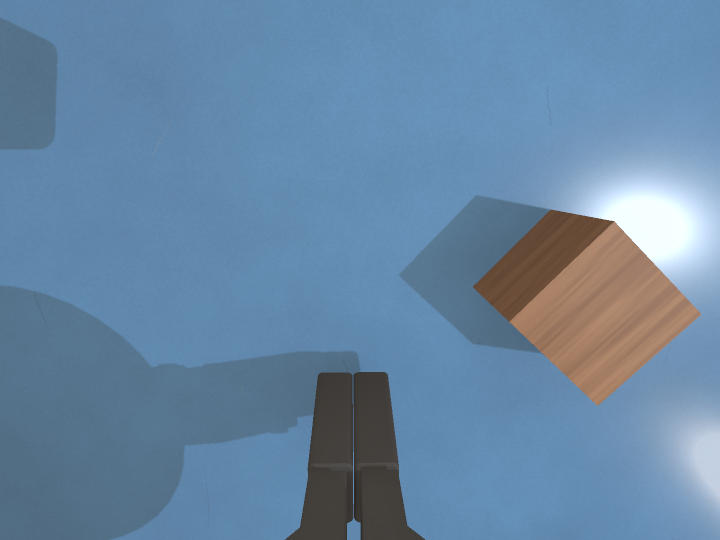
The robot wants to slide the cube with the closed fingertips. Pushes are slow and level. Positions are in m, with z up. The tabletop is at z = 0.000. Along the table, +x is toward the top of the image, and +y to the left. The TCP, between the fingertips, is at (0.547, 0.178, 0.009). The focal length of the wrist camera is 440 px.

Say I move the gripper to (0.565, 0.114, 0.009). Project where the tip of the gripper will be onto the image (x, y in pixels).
(580, 336)

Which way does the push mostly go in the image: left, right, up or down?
right

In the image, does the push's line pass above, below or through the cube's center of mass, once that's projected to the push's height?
Below it

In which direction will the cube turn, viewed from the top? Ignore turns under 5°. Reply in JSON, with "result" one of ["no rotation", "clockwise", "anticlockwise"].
{"result": "anticlockwise"}
